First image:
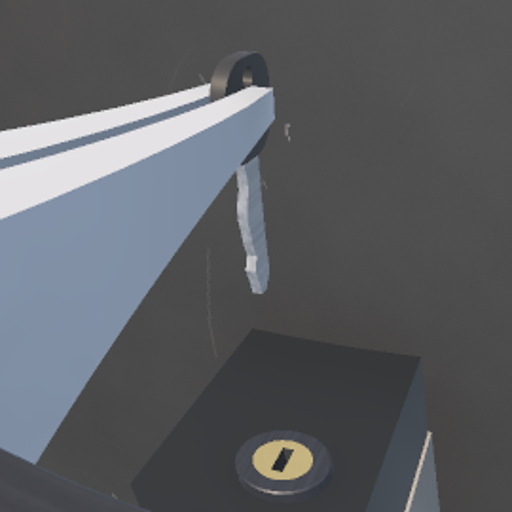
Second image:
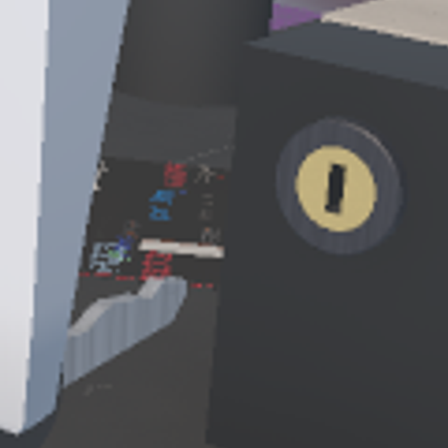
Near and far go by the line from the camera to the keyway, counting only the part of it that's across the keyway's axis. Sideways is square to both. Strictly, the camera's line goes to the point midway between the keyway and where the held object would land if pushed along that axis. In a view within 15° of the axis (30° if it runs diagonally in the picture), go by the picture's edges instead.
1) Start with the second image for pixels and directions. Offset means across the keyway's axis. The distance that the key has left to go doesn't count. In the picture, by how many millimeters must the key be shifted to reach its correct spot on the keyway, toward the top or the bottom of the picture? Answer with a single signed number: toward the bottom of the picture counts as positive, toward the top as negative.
-1.5 mm
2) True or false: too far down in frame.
True
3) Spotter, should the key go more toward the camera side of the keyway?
Yes
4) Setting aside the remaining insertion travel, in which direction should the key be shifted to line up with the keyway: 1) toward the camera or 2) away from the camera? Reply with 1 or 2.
1
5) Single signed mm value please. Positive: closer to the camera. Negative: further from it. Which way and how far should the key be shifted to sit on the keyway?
2.4
